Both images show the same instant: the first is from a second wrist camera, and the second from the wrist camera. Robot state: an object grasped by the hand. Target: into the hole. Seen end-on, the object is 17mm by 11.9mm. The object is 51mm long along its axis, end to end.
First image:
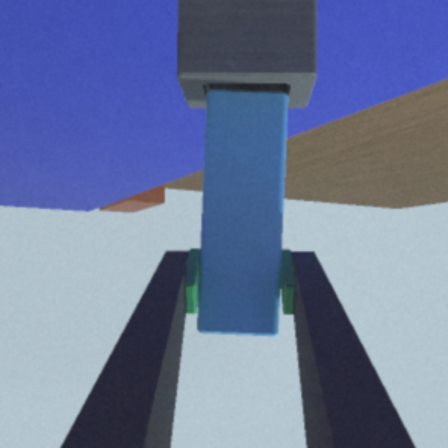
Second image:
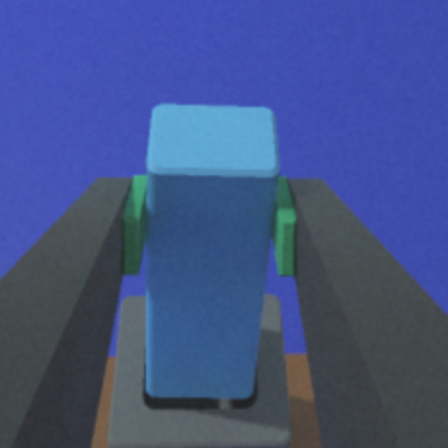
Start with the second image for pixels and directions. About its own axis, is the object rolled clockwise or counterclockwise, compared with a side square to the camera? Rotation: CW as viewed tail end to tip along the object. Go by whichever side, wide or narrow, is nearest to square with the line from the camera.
Counterclockwise
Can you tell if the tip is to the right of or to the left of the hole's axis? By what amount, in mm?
Left, 0.1 mm
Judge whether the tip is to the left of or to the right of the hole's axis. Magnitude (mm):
Left, 0.1 mm
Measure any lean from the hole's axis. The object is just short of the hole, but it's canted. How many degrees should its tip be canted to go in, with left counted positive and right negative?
-2°
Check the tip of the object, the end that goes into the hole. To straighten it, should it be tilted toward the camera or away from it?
Away from it
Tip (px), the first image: (247, 96)
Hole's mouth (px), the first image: (246, 93)
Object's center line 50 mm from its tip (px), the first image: (237, 328)
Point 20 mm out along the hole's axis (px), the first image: (246, 184)
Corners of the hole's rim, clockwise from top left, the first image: (202, 83), (291, 82), (287, 102), (206, 102)
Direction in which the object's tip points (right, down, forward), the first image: [0.04, -1.00, 0.02]
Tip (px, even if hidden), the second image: (200, 360)
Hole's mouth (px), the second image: (200, 363)
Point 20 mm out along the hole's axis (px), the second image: (200, 294)
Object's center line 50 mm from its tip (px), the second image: (213, 138)
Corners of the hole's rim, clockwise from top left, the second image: (147, 322), (254, 321), (259, 408), (141, 410)
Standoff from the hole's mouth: 0.7 mm
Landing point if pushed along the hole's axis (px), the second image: (200, 362)
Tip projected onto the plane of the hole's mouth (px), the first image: (247, 93)
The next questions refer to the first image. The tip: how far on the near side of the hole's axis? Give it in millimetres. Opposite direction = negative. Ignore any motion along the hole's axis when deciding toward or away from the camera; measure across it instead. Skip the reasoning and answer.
-0.2
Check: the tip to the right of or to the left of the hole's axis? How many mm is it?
Right, 0.1 mm
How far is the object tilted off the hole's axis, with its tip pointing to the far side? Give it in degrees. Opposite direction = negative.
-4
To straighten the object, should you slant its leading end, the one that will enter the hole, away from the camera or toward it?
away
